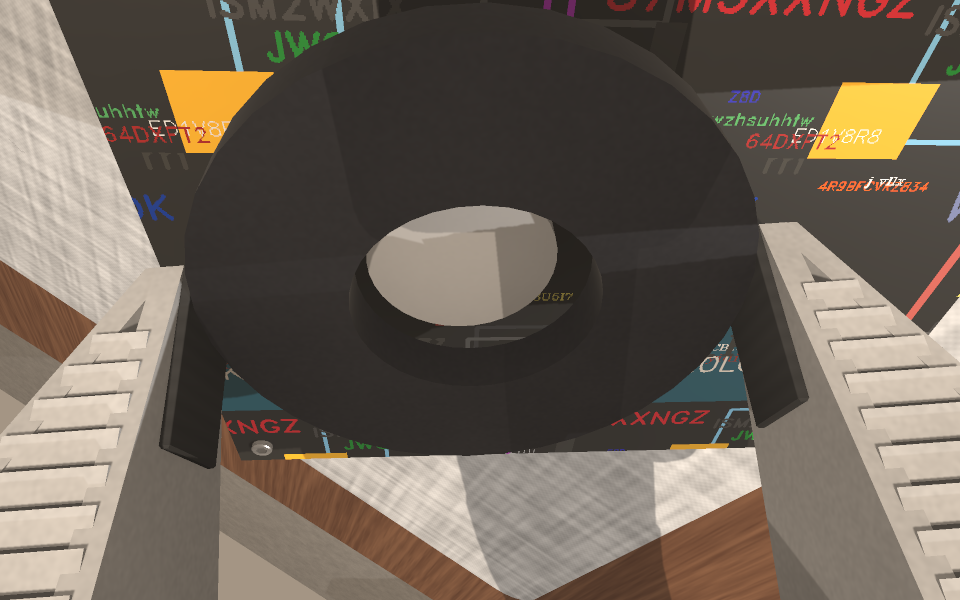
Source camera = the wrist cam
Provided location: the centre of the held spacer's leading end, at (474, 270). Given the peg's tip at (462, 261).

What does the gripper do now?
It's lined up and straight, so push it straight on.
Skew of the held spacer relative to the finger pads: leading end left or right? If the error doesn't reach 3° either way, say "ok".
ok
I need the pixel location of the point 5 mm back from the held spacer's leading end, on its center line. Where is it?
(476, 299)
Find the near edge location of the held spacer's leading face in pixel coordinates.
(459, 2)
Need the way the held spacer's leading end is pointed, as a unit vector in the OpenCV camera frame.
[-0.06, -0.71, 0.70]
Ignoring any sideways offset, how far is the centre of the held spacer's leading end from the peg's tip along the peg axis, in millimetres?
2.0 mm
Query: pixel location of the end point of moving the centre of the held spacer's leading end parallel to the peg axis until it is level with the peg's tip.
(473, 258)
